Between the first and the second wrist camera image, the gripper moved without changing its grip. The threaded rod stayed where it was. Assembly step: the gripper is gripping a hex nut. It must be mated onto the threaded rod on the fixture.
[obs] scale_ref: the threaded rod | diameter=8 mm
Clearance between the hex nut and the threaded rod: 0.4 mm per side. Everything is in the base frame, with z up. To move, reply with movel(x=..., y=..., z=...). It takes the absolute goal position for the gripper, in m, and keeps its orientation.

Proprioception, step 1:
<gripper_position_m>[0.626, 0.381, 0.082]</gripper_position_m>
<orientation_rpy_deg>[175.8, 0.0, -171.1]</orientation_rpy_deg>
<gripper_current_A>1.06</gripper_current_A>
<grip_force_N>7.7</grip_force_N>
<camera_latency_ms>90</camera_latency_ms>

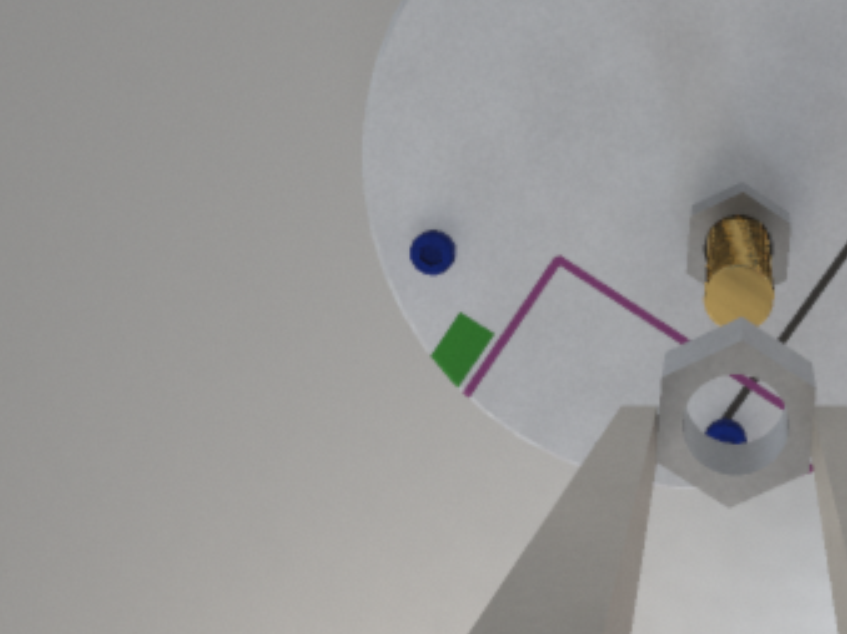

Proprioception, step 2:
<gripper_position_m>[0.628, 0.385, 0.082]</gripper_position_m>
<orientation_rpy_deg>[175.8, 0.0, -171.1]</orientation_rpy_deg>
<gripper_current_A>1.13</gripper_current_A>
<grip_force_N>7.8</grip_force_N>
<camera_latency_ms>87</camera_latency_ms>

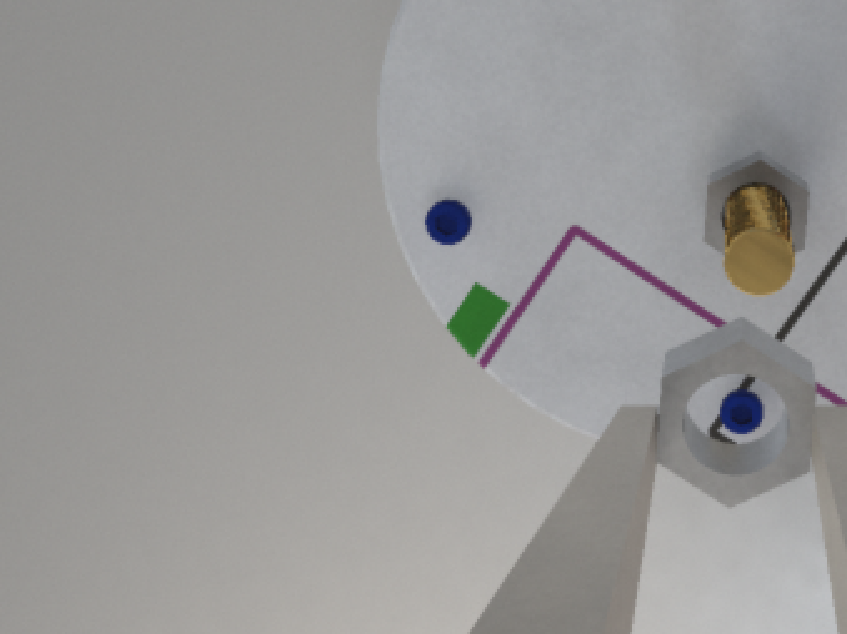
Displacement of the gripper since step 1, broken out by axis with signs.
[0.002, 0.004, 0.000]
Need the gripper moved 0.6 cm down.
movel(x=0.628, y=0.385, z=0.076)
